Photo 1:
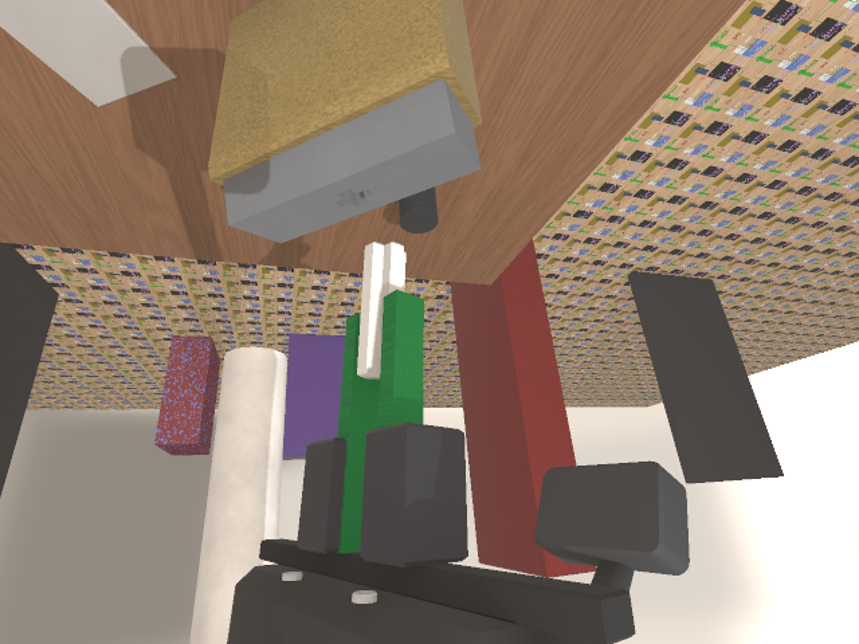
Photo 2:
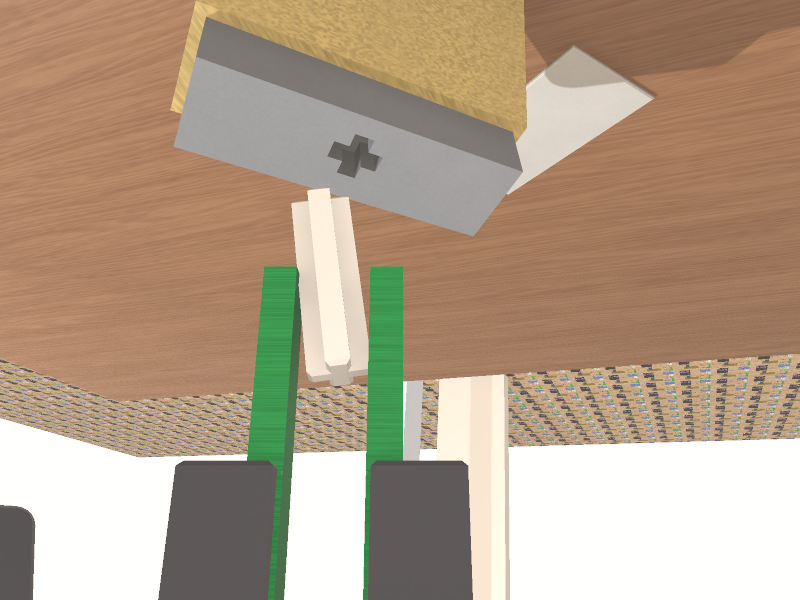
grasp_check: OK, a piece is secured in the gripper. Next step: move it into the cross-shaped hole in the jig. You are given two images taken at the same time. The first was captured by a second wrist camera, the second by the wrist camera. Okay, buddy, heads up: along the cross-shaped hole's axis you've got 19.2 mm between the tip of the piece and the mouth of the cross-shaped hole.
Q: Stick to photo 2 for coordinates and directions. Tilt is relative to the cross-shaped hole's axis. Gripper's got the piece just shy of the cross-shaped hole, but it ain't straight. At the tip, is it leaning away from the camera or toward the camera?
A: Toward

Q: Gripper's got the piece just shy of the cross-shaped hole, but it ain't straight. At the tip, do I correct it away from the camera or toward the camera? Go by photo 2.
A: Away

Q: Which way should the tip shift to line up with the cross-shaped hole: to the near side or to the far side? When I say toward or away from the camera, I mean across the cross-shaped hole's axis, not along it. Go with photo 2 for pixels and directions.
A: far side

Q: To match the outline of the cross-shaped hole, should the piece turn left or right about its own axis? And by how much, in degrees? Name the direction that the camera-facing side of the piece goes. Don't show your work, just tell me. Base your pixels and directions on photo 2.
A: right, 25.4°

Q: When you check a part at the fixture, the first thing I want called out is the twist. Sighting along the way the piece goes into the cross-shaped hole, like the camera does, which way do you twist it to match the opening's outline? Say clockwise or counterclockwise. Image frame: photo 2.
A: clockwise

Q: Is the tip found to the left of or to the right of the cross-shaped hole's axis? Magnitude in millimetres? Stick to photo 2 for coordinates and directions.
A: left, 7.7 mm

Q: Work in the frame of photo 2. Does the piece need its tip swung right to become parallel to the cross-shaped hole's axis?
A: yes

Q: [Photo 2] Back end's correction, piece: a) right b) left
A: b
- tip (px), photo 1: [385, 247]
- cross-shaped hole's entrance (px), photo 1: [354, 198]
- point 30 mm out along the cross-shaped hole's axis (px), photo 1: [369, 288]
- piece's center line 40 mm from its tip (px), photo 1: [379, 377]
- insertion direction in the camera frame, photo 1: [-0.18, -0.97, 0.15]
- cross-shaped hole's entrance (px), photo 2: [355, 156]
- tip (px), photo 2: [320, 203]
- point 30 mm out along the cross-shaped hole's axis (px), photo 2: [356, 248]
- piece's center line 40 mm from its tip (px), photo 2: [340, 375]
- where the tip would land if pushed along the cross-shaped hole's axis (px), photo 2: [322, 147]
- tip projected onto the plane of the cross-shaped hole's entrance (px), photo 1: [375, 189]

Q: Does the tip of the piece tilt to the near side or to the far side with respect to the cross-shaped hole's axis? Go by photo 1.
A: far side
